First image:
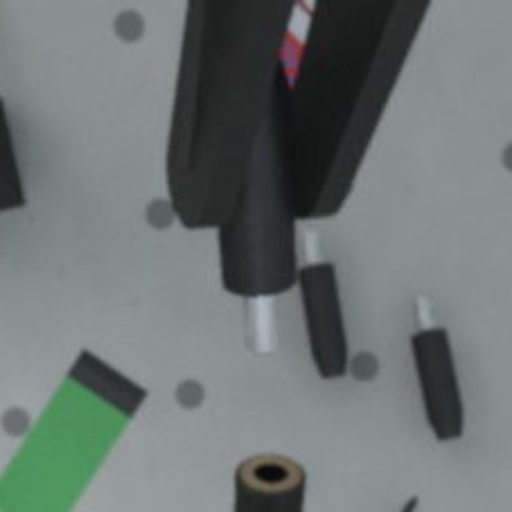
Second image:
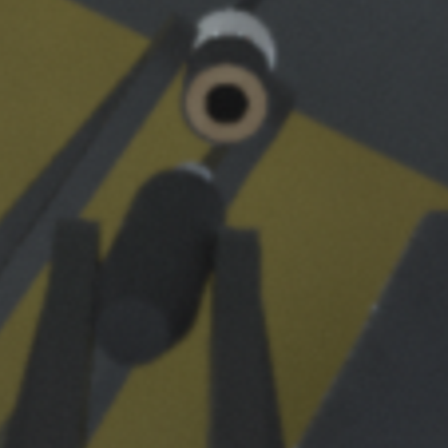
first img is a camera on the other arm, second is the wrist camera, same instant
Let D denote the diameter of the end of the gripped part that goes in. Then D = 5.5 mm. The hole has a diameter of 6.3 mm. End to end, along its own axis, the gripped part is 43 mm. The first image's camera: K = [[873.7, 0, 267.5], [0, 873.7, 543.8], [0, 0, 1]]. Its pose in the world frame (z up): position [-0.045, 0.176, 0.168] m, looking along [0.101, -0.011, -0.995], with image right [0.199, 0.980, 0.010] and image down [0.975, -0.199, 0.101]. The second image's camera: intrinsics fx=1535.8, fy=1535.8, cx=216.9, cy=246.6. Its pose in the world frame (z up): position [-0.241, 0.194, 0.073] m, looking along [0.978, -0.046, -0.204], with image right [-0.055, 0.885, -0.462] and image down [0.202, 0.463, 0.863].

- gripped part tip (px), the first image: (263, 349)
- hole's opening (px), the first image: (270, 473)
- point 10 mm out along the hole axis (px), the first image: (273, 425)
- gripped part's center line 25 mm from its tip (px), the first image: (253, 183)
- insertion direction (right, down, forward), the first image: [-0.05, 0.77, 0.64]
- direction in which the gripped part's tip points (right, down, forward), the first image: [0.05, 0.77, 0.64]
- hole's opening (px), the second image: (226, 104)
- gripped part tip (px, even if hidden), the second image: (191, 182)
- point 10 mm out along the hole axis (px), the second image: (224, 129)
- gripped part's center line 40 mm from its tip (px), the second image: (138, 317)
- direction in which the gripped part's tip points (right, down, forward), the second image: [0.11, -0.37, 0.92]
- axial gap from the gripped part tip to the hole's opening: 25.5 mm
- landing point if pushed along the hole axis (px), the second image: (200, 111)
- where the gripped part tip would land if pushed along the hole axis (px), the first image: (256, 481)

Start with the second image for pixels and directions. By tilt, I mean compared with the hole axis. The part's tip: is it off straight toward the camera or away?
Away, by 2°.

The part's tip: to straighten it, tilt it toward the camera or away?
Toward, by 2°.

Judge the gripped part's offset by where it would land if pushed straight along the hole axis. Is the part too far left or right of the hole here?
left

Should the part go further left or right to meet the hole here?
right

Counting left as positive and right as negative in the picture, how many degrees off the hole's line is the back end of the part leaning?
5°

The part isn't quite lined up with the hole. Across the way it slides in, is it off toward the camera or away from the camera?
away

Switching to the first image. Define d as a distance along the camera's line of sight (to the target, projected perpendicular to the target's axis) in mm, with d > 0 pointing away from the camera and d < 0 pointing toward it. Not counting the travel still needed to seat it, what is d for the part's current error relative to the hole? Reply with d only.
-2.8

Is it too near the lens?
Yes
